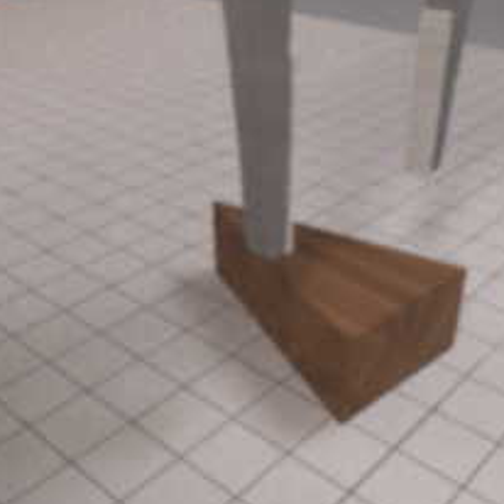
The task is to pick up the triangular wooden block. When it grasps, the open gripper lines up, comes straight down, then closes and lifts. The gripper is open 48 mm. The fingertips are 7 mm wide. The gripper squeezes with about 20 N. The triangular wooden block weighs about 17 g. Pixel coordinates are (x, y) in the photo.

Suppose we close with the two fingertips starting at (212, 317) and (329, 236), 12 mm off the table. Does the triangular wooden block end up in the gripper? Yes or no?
Yes
